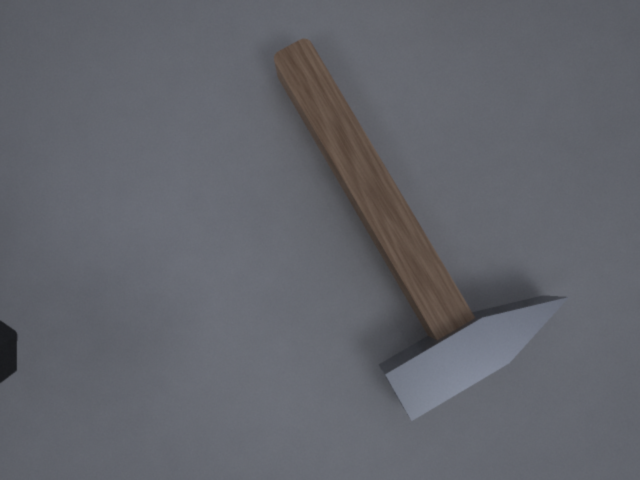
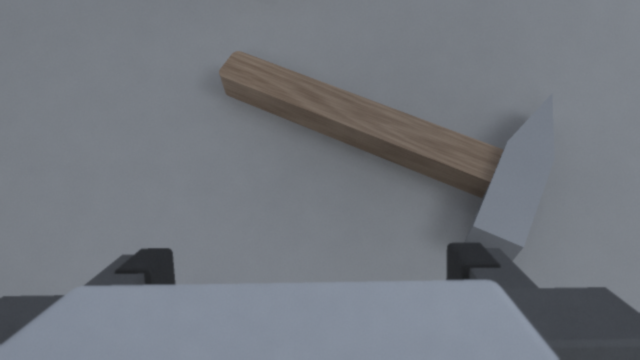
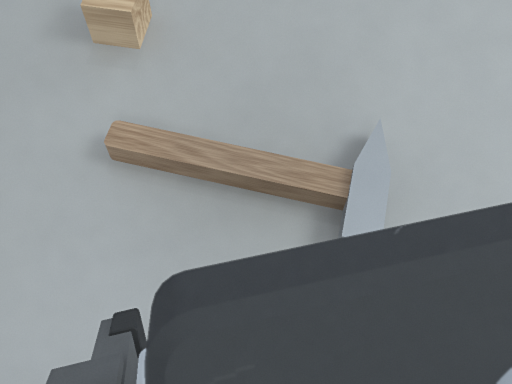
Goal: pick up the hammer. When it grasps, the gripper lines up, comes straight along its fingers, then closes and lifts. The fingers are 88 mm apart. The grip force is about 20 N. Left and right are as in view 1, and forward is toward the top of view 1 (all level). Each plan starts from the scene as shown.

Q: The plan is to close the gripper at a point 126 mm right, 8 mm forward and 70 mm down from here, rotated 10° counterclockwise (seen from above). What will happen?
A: It slips out of the fingers as they lift.

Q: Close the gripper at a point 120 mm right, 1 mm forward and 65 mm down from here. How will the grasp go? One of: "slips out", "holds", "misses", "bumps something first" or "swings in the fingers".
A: misses

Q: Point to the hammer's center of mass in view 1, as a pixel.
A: (449, 334)
